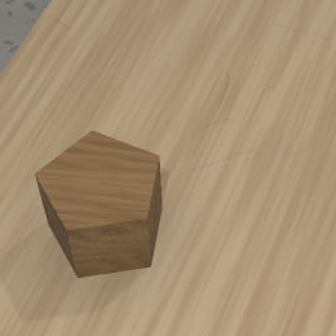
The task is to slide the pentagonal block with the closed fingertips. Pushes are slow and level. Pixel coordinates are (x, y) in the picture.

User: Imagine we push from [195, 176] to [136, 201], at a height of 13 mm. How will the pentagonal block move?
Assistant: It slides along with almost no turn.

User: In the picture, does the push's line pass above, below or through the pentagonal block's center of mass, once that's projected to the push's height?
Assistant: Through it
